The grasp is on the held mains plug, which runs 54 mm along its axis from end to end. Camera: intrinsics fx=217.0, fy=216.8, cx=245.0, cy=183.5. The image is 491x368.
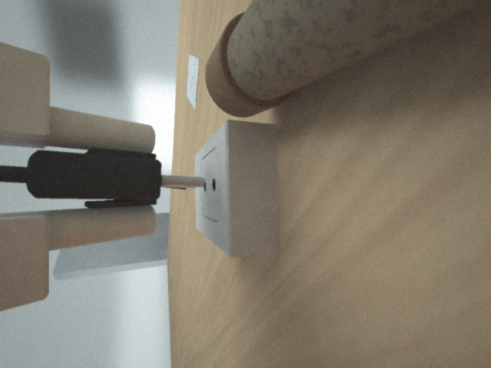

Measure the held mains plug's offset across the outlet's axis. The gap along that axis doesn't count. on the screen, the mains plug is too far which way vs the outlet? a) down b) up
b

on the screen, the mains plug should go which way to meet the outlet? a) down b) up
a

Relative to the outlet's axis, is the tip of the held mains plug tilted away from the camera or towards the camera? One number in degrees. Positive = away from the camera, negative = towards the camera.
+1

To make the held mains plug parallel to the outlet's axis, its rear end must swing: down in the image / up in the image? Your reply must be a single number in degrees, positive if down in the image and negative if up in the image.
+3

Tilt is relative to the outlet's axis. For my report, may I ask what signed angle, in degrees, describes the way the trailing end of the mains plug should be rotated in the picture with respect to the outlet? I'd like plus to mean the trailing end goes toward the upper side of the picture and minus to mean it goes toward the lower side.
-3°
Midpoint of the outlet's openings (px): [209, 185]
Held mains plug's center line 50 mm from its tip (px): [66, 177]
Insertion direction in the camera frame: [0.93, -0.01, 0.38]
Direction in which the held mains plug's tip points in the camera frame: [0.92, 0.04, 0.39]
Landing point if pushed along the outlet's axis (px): [208, 183]
